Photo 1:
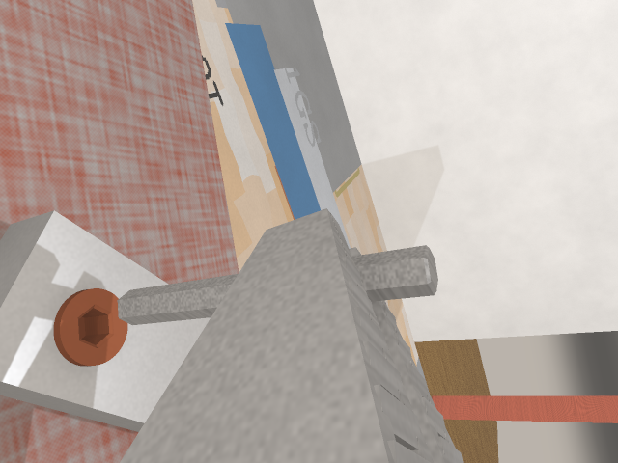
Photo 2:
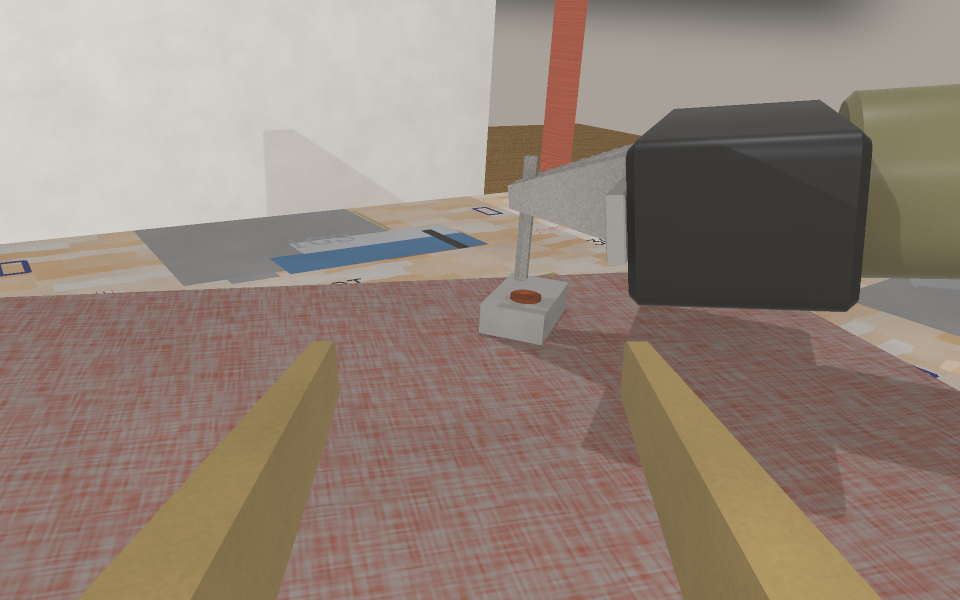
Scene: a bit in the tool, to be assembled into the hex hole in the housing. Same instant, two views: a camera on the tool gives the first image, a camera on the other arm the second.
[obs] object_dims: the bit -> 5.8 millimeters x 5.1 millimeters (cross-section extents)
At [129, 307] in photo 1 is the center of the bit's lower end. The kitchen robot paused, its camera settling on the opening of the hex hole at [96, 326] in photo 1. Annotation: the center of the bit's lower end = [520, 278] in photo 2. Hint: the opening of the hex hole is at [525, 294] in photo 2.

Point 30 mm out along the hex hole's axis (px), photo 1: [239, 310]
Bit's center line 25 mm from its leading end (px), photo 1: [252, 292]
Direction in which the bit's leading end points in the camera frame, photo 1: [-0.88, 0.17, 0.44]
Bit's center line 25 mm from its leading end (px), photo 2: [526, 219]
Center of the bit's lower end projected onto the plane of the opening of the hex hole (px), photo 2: [519, 293]
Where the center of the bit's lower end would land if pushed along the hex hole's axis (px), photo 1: [103, 311]

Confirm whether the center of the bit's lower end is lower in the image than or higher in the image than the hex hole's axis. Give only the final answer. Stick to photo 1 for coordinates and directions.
Higher

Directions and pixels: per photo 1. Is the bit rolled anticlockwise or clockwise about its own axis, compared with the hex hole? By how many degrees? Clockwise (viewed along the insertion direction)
0.6° clockwise

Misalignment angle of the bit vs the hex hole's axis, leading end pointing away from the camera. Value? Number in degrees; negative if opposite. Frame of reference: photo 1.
0.0

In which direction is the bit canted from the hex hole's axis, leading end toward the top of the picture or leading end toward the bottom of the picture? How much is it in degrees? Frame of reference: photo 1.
0.2° up

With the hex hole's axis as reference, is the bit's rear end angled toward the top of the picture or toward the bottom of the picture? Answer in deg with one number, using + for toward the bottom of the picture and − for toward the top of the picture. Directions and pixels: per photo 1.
+0.2

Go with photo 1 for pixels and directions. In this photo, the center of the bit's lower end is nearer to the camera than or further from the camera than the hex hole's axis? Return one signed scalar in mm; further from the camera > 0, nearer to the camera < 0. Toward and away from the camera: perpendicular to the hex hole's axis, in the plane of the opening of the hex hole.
+1.4
